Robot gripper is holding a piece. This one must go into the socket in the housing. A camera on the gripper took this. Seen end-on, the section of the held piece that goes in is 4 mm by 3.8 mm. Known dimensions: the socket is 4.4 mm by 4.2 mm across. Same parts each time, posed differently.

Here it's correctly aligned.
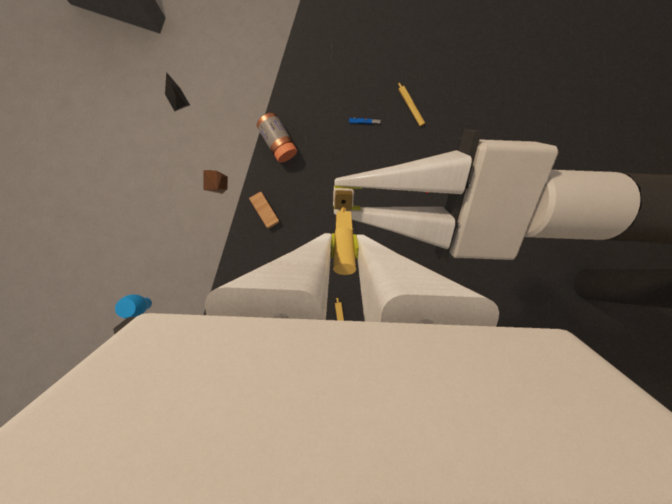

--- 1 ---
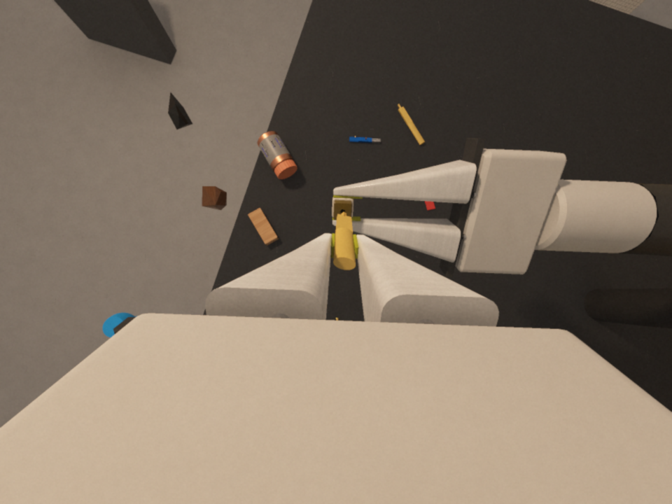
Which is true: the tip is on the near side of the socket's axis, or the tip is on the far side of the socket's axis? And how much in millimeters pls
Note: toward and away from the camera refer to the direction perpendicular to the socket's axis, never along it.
1.0 mm to the far side
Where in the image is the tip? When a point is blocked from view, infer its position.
(344, 214)

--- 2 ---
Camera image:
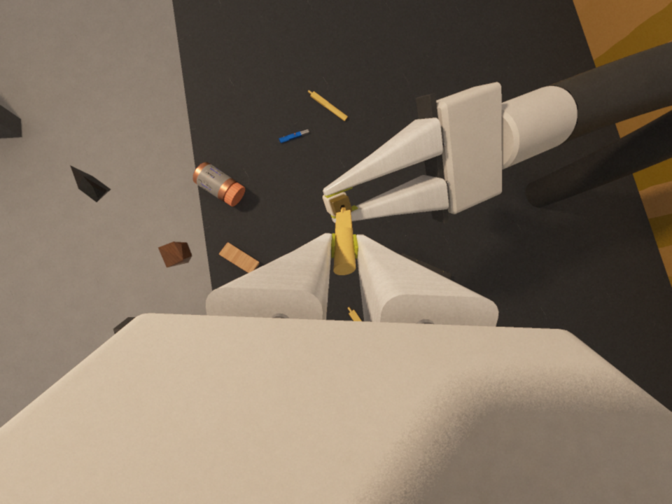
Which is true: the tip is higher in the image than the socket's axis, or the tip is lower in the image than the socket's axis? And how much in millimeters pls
0.8 mm higher
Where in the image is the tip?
(343, 209)

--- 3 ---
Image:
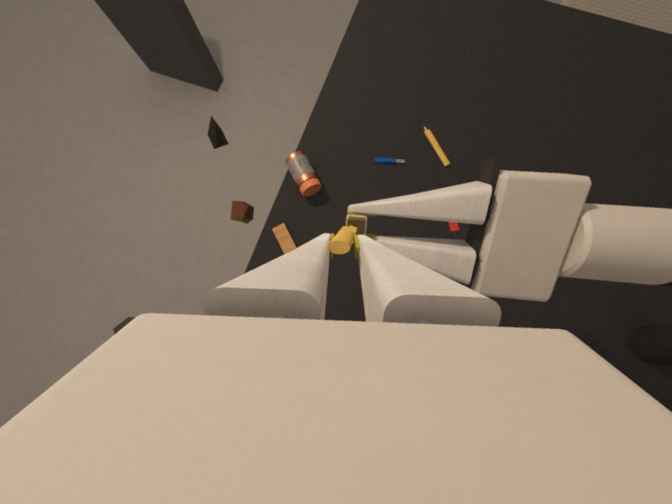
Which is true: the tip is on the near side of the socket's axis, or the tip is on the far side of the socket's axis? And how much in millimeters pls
0.9 mm to the near side
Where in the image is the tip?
(351, 227)

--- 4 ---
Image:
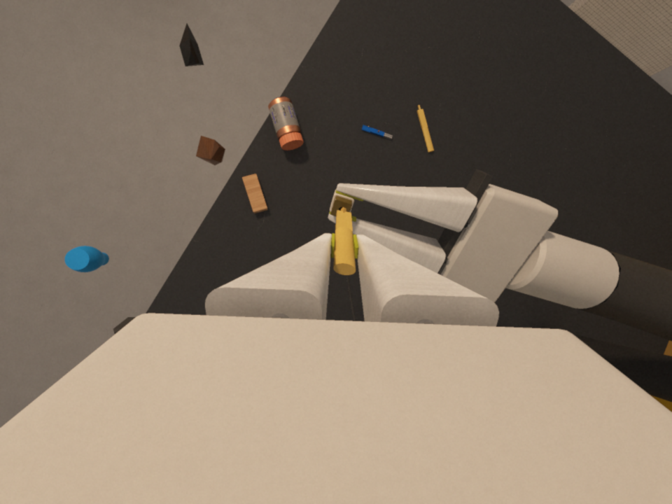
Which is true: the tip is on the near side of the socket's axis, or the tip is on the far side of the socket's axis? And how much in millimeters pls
2.2 mm to the near side
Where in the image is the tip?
(343, 209)
